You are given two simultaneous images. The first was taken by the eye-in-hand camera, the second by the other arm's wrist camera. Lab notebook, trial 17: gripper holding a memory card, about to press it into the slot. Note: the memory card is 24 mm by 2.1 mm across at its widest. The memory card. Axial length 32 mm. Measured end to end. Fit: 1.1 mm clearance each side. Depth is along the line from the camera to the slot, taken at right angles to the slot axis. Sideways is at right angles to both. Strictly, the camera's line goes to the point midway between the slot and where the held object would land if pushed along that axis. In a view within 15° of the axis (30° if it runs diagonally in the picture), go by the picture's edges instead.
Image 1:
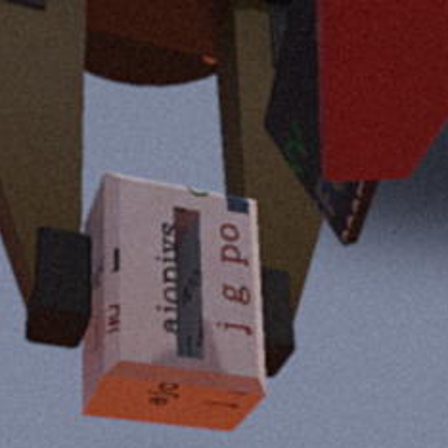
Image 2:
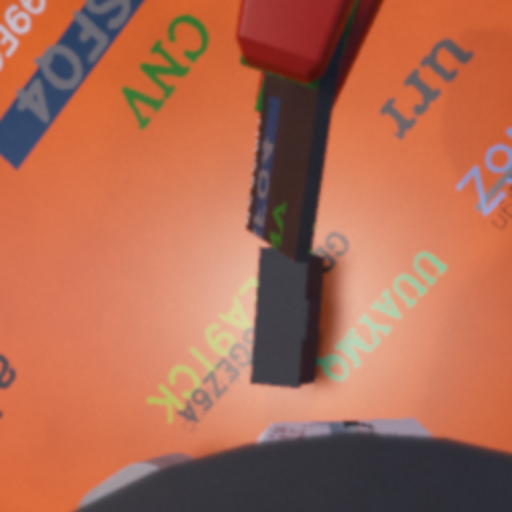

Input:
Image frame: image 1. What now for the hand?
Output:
Swing the memory card's rear end 15 degrees to the right and 6 degrees nearer to the camera, pivoting on its leading end. Turn it 20 degrees clockwise, as seen from its rear end. Move the memory card 6.6 mm to the left and 5.8 mm nearer to the camera. Then guide it straight in.
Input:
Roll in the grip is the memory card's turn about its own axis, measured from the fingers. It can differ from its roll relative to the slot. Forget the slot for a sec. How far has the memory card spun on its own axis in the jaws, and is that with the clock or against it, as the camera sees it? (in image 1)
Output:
21 degrees against the clock
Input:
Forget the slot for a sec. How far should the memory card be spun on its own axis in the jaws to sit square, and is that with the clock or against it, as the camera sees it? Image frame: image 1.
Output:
21 degrees with the clock
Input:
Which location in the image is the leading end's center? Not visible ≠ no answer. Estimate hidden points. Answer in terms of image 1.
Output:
[307, 183]
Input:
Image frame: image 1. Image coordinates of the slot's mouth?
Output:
[188, 281]
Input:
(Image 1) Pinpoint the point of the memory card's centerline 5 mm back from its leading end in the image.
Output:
[316, 153]
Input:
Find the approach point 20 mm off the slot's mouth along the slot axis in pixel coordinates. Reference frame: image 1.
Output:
[234, 205]
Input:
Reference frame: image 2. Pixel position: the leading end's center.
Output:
[275, 245]
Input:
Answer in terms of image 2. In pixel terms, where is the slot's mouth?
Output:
[345, 429]
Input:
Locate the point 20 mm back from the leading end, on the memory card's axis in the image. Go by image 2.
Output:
[296, 89]
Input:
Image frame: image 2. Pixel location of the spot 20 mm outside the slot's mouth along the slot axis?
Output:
[340, 283]
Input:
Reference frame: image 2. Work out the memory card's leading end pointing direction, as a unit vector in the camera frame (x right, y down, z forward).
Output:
[-0.16, 0.94, 0.31]
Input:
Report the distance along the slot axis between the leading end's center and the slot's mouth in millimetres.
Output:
25.2 mm
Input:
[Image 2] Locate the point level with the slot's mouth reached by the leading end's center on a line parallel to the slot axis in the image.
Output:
[282, 433]
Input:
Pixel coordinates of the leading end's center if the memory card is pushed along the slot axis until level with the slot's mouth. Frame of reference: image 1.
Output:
[240, 280]
